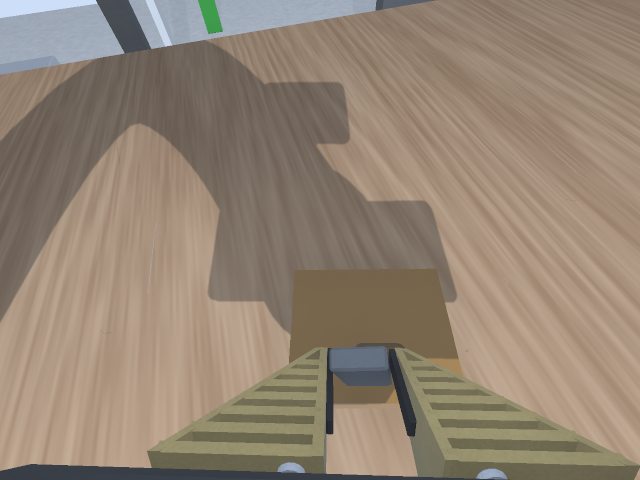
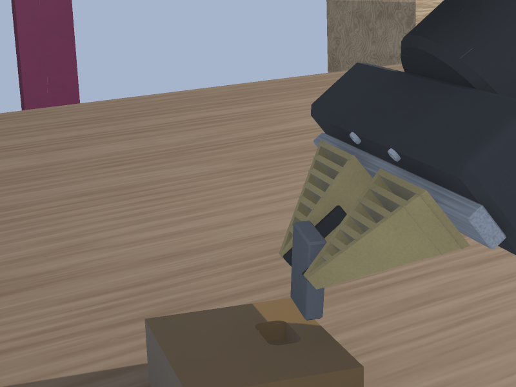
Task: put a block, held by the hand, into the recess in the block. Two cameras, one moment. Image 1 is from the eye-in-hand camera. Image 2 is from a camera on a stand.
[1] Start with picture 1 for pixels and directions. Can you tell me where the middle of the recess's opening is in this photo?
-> (380, 358)
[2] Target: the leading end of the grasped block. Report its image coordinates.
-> (368, 376)
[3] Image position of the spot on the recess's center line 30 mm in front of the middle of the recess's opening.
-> (392, 338)
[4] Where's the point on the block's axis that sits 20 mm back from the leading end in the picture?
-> (362, 365)
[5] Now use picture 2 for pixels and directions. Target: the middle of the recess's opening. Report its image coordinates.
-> (277, 332)
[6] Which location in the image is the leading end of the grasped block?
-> (306, 308)
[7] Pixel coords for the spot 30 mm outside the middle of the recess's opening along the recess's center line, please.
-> (275, 254)
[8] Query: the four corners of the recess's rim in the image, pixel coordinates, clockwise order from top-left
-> (251, 324), (283, 319), (304, 341), (271, 346)
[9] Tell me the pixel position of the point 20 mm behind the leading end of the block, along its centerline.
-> (308, 259)
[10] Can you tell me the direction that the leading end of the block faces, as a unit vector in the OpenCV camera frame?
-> [-0.02, 0.91, 0.42]
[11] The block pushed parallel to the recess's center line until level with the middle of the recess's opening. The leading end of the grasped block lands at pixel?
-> (306, 335)
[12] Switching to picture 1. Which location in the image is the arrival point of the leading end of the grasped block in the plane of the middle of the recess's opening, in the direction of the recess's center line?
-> (365, 380)
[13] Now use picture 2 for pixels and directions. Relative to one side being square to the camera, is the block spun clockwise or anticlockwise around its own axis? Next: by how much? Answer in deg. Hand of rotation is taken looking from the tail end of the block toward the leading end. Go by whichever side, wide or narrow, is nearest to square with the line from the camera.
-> 20.9° anticlockwise
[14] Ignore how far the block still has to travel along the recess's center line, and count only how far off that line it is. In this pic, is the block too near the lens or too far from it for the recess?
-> Too near
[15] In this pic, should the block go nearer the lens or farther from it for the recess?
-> Farther
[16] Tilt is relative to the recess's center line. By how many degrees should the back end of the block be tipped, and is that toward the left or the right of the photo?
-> 3.3°, toward the left.
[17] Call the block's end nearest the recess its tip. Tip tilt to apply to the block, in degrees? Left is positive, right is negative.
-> -3.3°
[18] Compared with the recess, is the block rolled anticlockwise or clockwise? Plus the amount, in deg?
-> 0.7° clockwise
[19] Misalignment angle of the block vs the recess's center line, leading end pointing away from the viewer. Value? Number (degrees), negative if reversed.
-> 10.8
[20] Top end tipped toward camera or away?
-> toward
